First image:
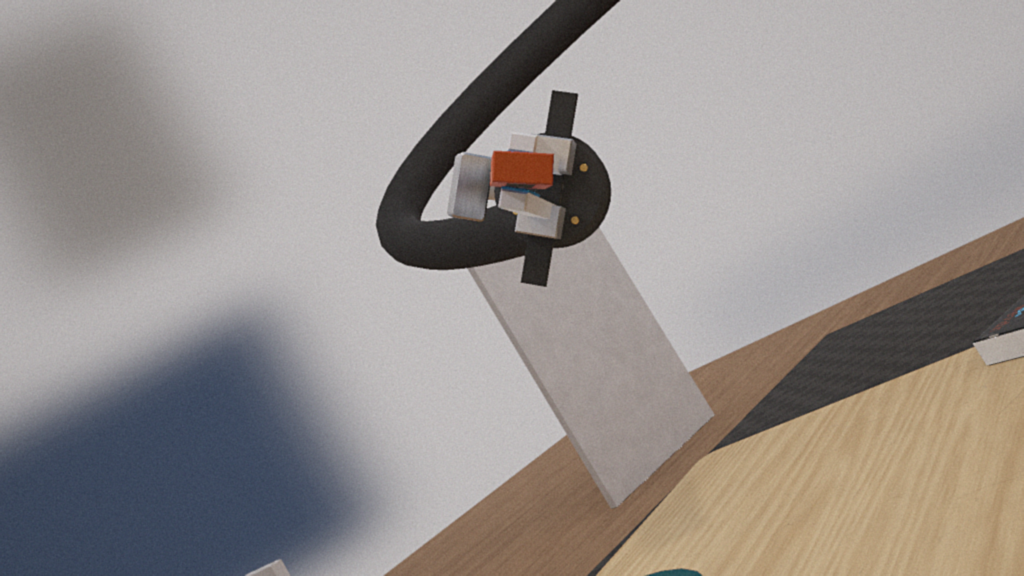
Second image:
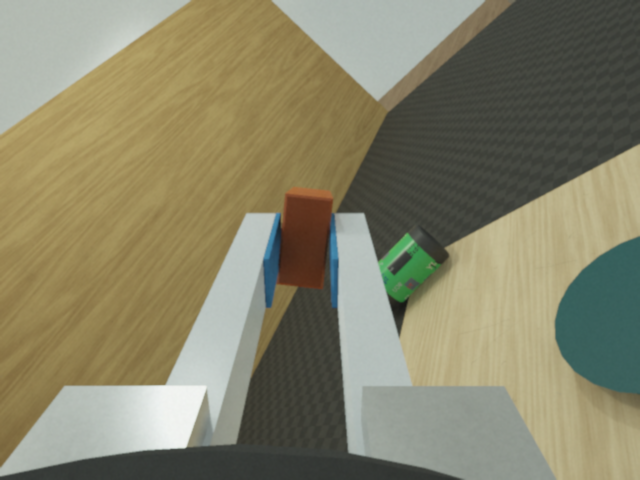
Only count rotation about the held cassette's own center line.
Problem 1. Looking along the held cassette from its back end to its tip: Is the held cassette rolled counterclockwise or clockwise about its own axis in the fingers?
clockwise
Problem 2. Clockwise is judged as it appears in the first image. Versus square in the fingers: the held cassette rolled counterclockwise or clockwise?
counterclockwise
